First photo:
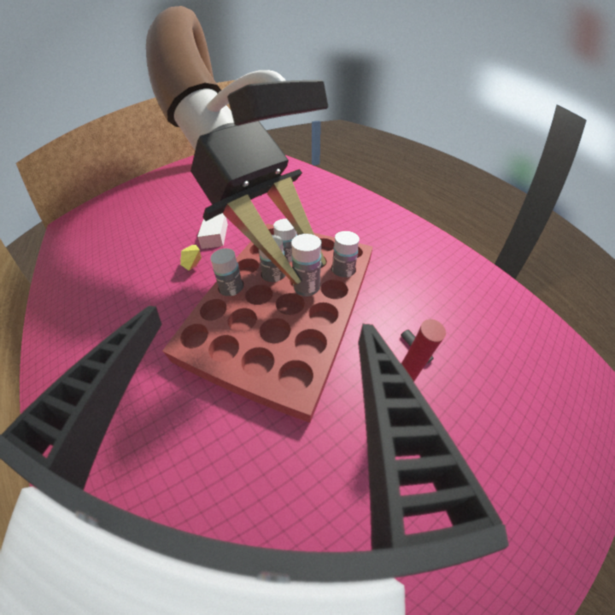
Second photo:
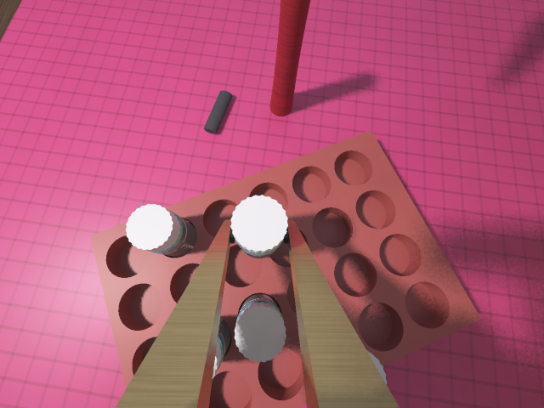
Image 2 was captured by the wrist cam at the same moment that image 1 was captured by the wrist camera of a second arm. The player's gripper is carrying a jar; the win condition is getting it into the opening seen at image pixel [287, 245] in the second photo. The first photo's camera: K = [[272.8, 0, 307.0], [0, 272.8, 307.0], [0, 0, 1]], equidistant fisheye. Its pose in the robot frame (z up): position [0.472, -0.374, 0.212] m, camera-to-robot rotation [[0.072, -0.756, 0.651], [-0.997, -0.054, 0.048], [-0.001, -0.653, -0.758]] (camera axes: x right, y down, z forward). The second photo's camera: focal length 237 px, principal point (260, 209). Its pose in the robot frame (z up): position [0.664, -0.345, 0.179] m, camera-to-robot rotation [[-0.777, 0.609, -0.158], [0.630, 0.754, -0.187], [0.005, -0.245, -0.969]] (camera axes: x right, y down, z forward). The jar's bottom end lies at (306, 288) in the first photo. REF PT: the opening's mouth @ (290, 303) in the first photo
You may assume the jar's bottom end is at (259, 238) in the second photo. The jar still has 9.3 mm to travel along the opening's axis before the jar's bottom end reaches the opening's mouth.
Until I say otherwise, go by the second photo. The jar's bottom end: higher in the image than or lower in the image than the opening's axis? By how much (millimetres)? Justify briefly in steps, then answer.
Leading end at (259, 238), opening at (287, 245)
Gap along the axis ≈ 9.3 mm
Pushed straight in, it lands at (259, 240)
Its miss has a component of 5.3 px toward the top of the picture
Scale that way ≈ 1.51 px/mm
Offset = 5.3 / 1.51 = 3.5 mm
=> Higher, 3.5 mm
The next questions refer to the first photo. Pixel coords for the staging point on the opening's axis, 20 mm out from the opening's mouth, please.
(289, 288)
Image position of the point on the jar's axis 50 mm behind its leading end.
(306, 245)
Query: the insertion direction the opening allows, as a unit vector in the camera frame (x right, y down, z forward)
[0.00, 0.65, 0.76]
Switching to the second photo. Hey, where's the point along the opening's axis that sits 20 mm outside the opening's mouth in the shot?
(291, 242)
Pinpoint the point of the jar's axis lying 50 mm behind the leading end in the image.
(259, 223)
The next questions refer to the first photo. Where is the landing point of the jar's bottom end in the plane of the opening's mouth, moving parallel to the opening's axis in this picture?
(306, 294)
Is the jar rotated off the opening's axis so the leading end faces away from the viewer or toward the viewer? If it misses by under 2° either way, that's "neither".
neither
